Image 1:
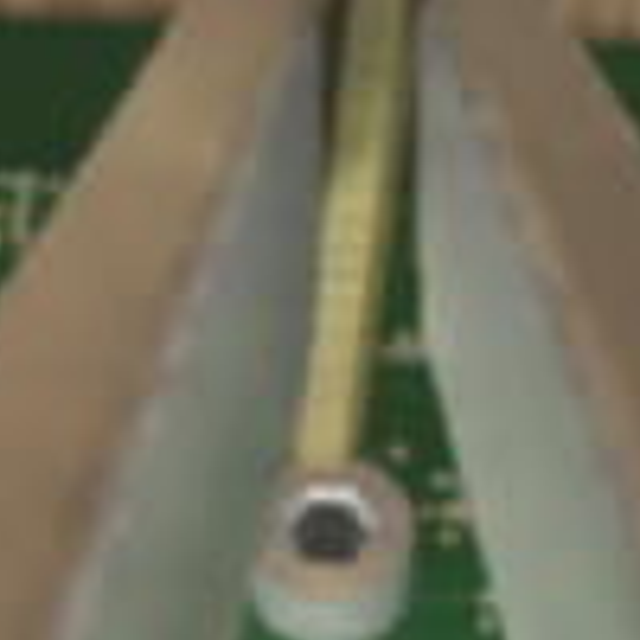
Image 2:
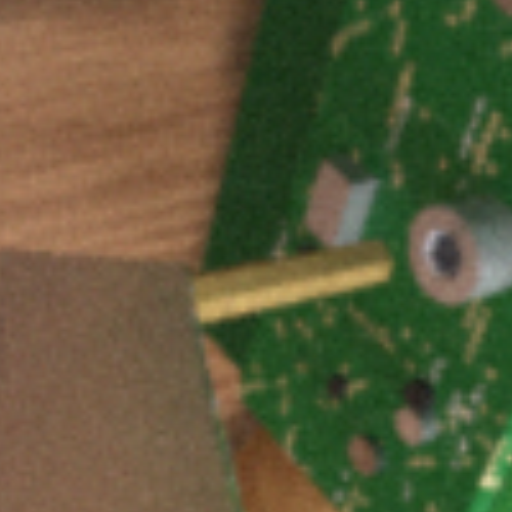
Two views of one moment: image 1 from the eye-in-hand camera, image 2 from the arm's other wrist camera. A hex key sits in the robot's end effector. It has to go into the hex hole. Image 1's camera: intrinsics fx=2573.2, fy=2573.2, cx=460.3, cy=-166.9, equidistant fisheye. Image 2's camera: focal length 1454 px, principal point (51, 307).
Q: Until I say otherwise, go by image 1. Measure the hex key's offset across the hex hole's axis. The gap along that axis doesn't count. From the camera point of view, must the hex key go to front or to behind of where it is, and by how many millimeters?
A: To front, 3 mm
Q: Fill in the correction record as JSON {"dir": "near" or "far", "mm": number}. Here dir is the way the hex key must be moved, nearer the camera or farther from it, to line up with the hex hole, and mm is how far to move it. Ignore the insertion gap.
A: {"dir": "near", "mm": 3}
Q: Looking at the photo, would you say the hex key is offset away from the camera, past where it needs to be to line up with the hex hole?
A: Yes
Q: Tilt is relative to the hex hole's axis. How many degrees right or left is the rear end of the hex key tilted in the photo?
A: 4° right.
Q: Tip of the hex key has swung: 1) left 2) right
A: 1
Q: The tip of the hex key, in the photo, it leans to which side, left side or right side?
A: left
